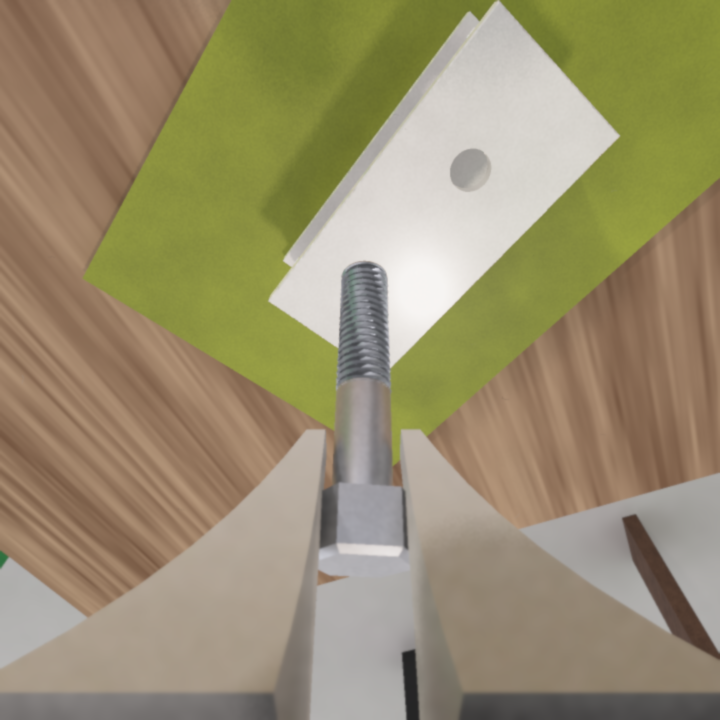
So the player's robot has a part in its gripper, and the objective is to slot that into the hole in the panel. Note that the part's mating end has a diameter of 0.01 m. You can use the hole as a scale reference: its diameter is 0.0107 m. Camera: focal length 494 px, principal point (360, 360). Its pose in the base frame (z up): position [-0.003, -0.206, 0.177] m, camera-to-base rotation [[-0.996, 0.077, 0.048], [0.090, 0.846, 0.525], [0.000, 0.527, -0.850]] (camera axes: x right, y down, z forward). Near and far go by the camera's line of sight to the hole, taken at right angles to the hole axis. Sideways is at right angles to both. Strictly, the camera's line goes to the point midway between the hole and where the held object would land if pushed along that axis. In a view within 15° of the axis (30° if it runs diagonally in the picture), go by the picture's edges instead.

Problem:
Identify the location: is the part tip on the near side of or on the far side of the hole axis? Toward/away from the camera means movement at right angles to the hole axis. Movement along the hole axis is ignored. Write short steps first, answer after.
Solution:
Tip at (364, 276), hole at (470, 170)
Gap along the axis ≈ 36.6 mm
Pushed straight in, it lands at (363, 225)
Its miss has a component of 6.2 px to the far side
Scale that way ≈ 3.74 px/mm
Offset = 6.2 / 3.74 = 1.7 mm
So: Far side

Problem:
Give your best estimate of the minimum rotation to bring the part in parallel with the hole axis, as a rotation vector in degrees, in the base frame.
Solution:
[23, -3, 0]

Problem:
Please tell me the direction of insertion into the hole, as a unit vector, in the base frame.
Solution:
[0.00, 0.00, -1.00]

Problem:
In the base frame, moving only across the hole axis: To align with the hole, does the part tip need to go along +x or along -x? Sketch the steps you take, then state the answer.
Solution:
Move right ≈ 31.0 mm, along [-0.95, -0.33, 0.00]
Move to the far side ≈ -1.7 mm, along [-0.33, 0.95, 0.00]
x: 31.0 × -0.95 + -1.7 × -0.33 = -28.9 mm
So: -x

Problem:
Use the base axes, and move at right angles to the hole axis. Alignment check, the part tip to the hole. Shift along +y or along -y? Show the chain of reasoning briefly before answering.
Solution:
Move right ≈ 31.0 mm, along [-0.95, -0.33, 0.00]
Move to the far side ≈ -1.7 mm, along [-0.33, 0.95, 0.00]
y: 31.0 × -0.33 + -1.7 × 0.95 = -11.8 mm
So: -y

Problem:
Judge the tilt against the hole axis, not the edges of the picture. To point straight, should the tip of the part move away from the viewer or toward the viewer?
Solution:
away

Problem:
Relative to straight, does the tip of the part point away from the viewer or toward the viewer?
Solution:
toward

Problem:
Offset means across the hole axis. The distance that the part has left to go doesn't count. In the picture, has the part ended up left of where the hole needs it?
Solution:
Yes

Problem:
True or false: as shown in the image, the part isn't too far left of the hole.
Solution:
False

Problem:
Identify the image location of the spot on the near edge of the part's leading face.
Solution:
(354, 261)

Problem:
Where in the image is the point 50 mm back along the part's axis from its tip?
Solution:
(362, 512)

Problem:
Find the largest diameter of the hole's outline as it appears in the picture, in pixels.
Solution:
45 px

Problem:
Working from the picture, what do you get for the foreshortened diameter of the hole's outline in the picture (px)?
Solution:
40 px

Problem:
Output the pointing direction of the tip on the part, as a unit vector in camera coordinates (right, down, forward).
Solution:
[0.01, -0.82, 0.58]

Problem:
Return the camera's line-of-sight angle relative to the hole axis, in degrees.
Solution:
16 degrees
